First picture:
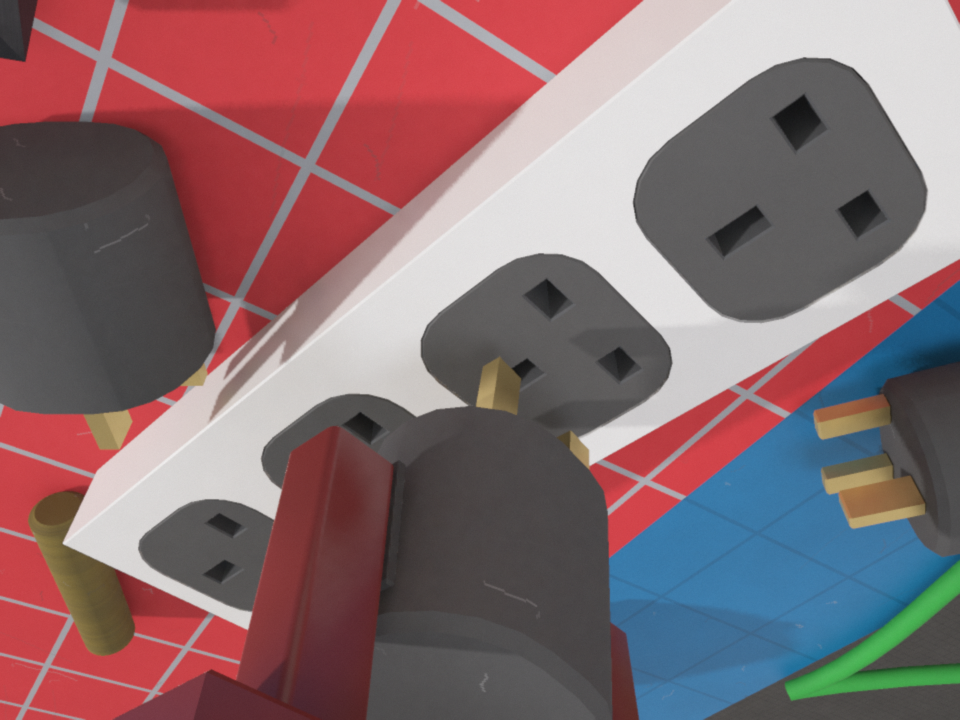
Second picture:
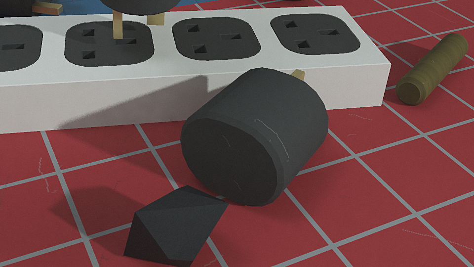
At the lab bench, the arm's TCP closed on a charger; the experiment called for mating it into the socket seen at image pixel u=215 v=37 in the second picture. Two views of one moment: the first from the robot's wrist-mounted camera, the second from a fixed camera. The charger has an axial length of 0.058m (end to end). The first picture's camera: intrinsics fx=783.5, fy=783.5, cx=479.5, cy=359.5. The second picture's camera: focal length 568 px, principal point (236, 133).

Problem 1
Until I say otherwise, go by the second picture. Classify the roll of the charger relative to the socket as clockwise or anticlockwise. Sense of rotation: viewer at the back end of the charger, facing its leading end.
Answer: clockwise

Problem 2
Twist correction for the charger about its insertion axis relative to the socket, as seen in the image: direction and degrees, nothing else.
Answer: counterclockwise 3°

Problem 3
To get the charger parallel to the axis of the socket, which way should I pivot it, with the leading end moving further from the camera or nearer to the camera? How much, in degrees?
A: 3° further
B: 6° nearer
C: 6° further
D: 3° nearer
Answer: B

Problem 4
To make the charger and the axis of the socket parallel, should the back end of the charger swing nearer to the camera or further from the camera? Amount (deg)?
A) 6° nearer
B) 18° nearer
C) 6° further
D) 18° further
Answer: C

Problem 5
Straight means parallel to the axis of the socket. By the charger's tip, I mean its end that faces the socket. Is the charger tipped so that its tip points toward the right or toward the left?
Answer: Its tip points toward the left.

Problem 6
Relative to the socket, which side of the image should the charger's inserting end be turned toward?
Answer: Right

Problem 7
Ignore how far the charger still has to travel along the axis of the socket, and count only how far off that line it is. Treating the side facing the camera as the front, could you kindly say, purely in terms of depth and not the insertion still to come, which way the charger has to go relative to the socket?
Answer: Toward the back

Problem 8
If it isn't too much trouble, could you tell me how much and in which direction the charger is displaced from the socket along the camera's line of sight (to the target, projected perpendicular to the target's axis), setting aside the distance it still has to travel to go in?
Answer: 2.5 mm toward the camera
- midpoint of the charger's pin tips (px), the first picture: (499, 428)
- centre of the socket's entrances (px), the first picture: (374, 473)
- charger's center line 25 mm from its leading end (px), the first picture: (486, 527)
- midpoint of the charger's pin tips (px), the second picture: (139, 23)
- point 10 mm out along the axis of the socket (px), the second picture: (216, 17)
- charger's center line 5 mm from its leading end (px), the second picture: (139, 13)
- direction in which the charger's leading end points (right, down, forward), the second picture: [-0.12, 0.73, 0.67]
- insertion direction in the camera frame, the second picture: [-0.05, 0.81, 0.59]
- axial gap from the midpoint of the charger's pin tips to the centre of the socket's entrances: 8.0 mm
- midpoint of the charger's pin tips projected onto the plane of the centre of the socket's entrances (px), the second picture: (139, 38)
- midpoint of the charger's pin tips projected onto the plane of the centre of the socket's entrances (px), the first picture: (498, 399)
